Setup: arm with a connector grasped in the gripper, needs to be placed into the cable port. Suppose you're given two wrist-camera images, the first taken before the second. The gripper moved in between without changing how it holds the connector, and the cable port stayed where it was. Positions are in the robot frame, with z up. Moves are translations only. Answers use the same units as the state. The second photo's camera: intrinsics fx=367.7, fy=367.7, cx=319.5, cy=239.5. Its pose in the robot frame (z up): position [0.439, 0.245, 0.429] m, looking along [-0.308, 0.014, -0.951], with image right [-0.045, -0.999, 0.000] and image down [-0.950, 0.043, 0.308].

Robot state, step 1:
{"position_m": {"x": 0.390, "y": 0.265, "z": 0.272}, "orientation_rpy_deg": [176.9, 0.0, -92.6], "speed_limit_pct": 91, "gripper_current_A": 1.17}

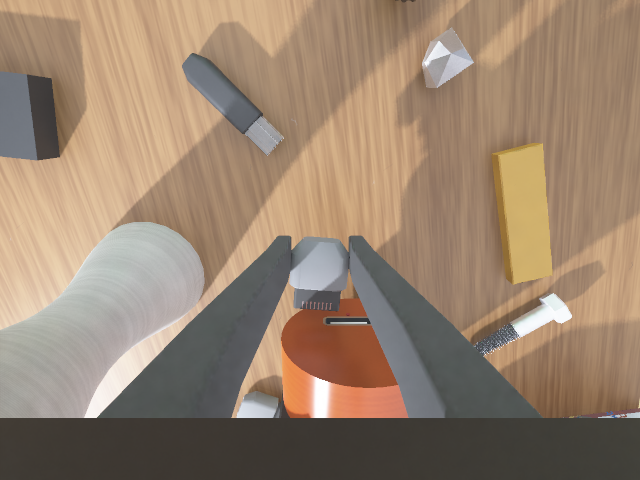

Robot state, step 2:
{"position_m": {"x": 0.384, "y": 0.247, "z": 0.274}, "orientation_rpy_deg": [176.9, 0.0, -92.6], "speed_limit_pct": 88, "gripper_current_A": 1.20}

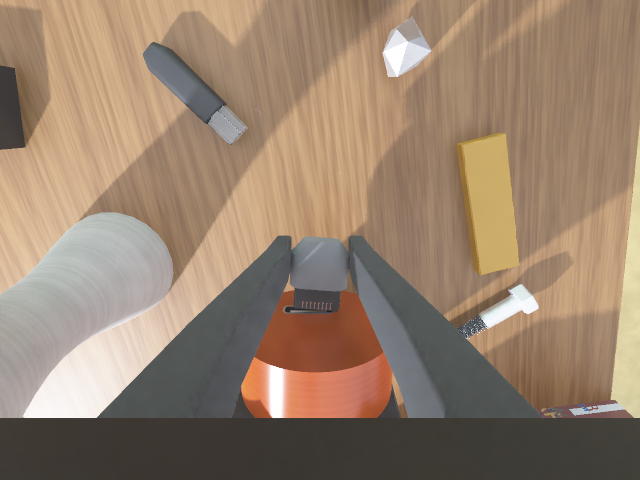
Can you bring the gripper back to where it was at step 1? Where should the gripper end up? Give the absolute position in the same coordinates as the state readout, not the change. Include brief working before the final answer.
Now at {"x": 0.384, "y": 0.247, "z": 0.274}
Move by {"x": 0.006, "y": 0.018, "z": -0.002}
x: 0.384 + 0.006 = 0.390
y: 0.247 + 0.018 = 0.265
z: 0.274 - 0.002 = 0.272
Final answer: {"x": 0.390, "y": 0.265, "z": 0.272}
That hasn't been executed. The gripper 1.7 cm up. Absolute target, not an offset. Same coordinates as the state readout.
{"x": 0.384, "y": 0.247, "z": 0.291}
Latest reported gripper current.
1.20 A
